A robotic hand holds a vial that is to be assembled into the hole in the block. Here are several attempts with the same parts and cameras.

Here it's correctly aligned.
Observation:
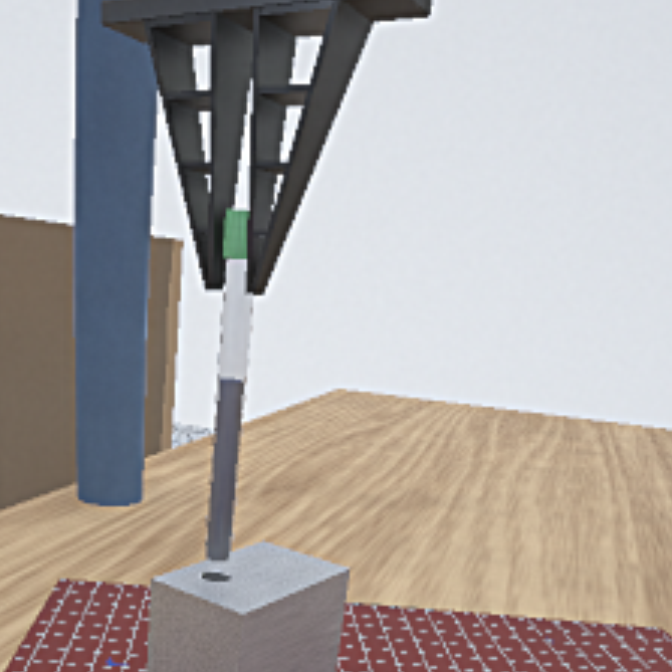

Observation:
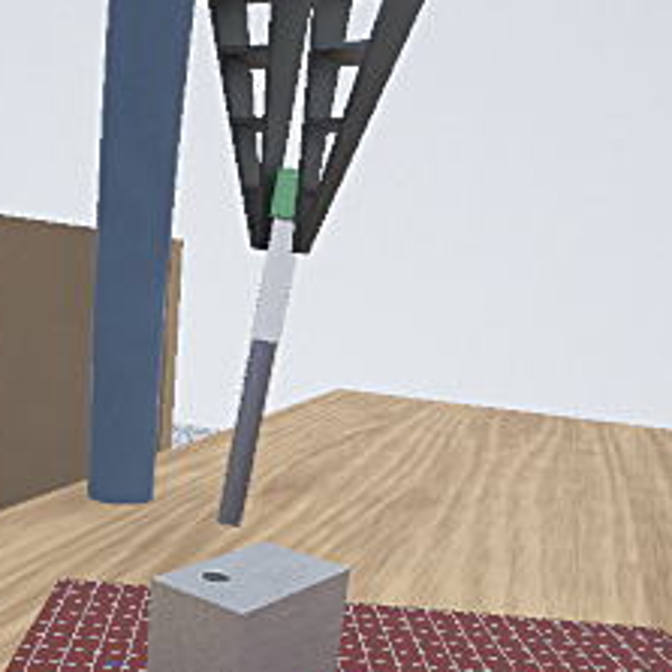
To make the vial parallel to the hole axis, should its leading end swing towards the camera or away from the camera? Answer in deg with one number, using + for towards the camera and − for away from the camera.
-2.7
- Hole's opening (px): (216, 576)
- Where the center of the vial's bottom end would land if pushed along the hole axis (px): (224, 574)

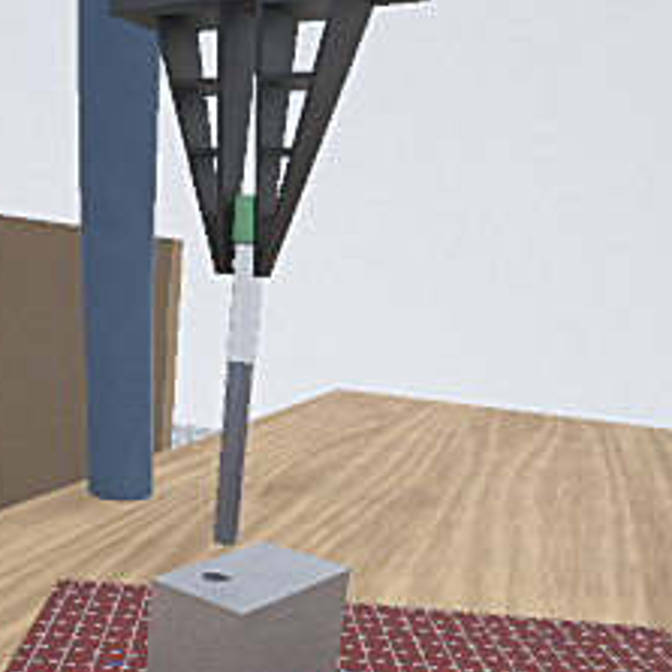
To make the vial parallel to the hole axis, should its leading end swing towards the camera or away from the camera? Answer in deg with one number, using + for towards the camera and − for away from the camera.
-3.9
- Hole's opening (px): (216, 576)
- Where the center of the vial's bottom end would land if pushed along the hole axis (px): (222, 573)

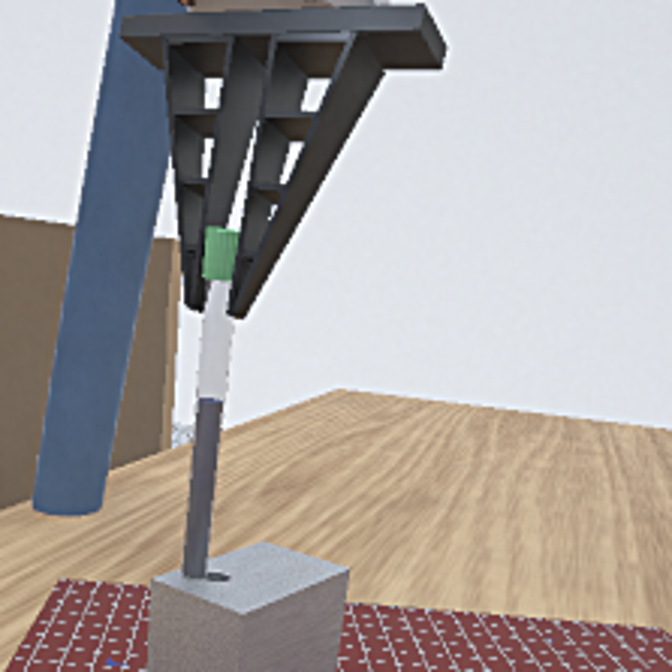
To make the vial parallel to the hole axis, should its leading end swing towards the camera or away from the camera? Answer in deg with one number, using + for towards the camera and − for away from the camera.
5.2
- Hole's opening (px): (216, 576)
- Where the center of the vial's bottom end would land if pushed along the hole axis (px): (193, 577)

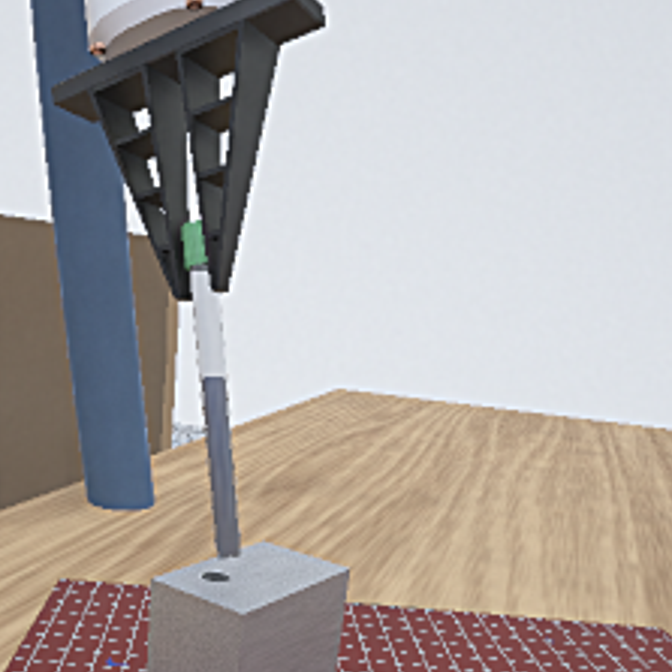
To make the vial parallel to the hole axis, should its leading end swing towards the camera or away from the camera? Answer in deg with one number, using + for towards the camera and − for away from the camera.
-13.1
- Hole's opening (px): (216, 576)
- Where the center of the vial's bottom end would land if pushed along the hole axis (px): (227, 575)

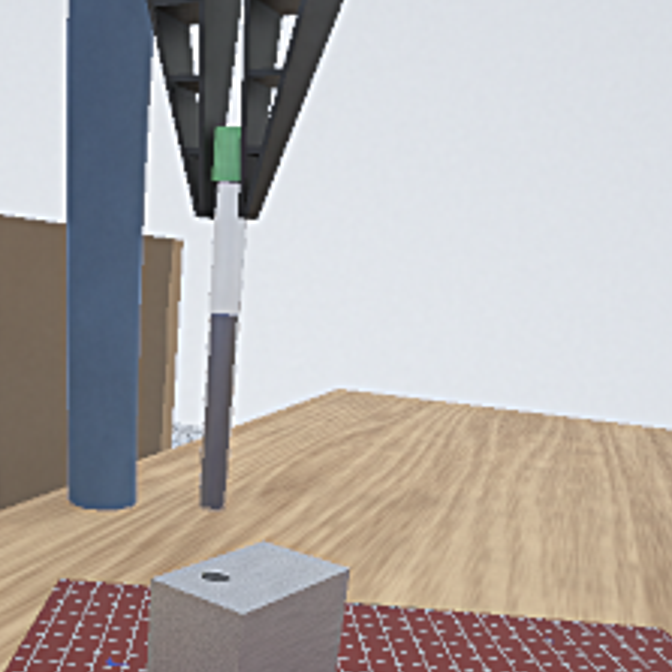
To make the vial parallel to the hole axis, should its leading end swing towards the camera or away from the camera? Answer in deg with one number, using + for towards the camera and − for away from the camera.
2.2
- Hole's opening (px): (216, 576)
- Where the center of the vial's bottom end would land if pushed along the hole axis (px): (206, 581)

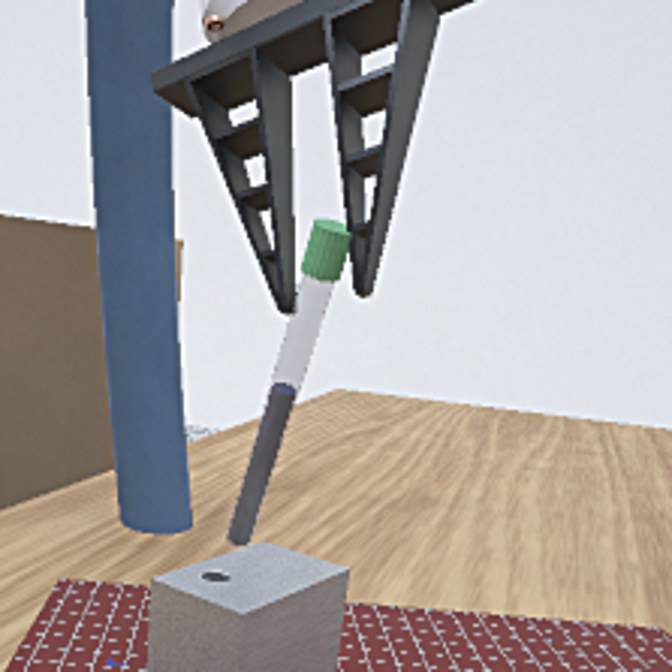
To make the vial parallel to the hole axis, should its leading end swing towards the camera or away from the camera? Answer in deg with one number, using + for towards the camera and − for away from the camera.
18.1
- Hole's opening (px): (216, 576)
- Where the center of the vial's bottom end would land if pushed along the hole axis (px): (235, 566)

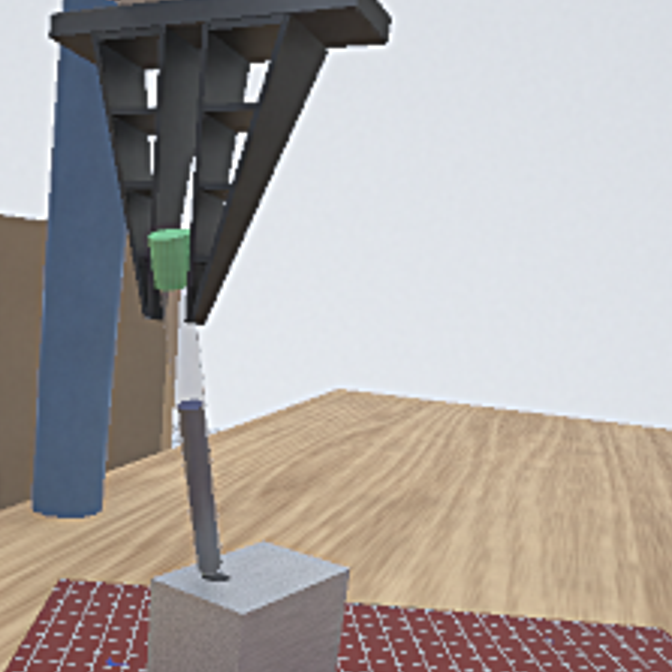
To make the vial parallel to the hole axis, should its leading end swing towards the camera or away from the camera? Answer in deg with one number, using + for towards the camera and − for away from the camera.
15.0
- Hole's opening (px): (216, 576)
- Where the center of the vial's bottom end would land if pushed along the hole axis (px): (209, 575)
